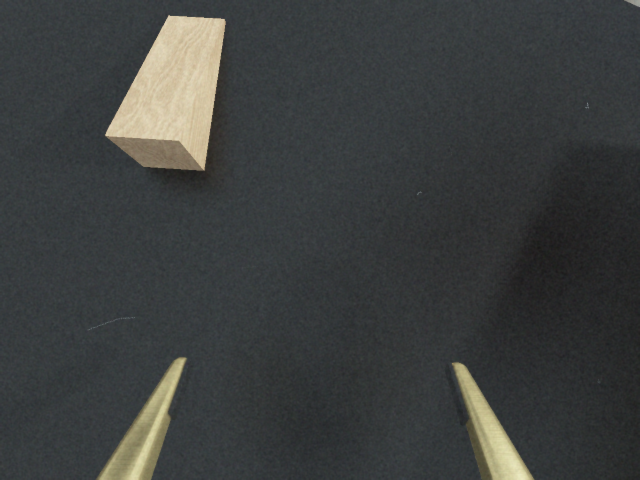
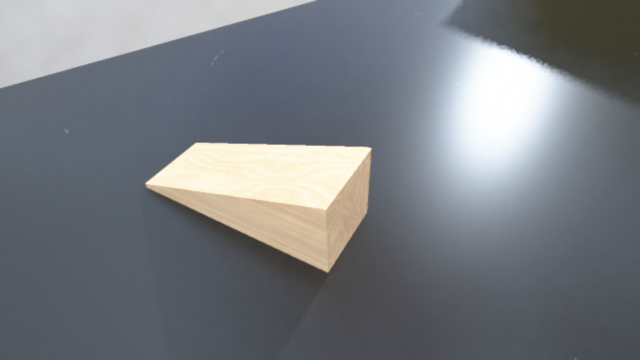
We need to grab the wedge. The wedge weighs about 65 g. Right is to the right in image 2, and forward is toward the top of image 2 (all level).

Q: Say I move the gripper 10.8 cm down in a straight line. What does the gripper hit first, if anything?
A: The table
